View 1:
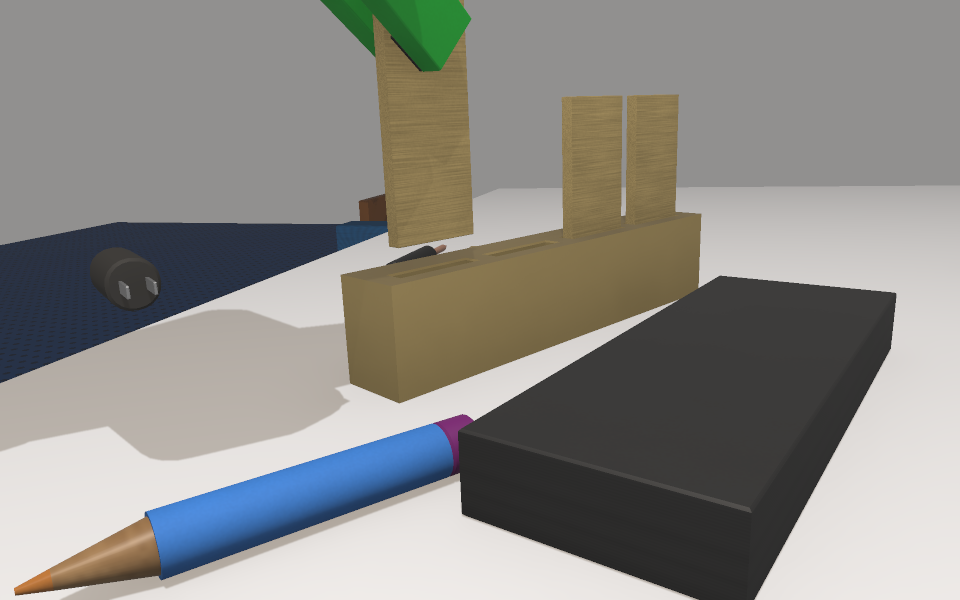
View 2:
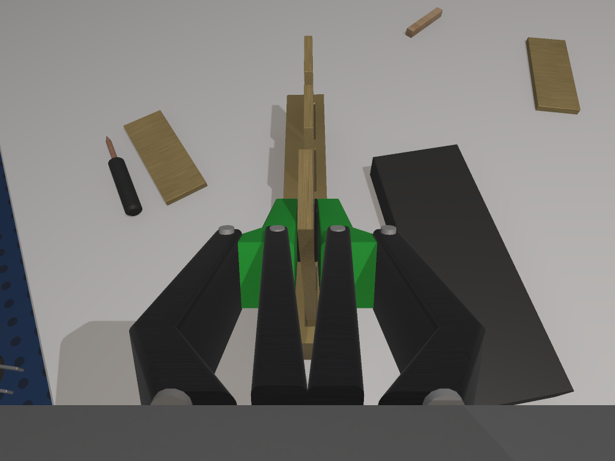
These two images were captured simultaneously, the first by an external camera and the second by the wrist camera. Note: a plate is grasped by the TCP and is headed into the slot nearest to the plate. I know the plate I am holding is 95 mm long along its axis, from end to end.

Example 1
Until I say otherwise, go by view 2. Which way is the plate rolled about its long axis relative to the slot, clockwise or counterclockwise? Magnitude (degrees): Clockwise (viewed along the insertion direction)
0°

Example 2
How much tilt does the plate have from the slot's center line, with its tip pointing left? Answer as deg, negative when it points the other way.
0
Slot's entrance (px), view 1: (435, 267)
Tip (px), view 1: (432, 240)
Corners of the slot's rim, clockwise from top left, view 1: (389, 275), (465, 258), (477, 260), (401, 277)
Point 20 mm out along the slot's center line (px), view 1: (432, 210)
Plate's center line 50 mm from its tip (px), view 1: (424, 90)
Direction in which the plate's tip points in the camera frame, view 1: [0.04, 0.97, 0.25]
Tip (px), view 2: (311, 289)
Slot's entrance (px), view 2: (311, 294)
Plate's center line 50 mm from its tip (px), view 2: (308, 246)
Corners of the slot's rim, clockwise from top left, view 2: (305, 266), (316, 266), (317, 325), (305, 325)
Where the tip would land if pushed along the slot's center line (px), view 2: (311, 295)
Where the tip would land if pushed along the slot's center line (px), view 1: (434, 267)
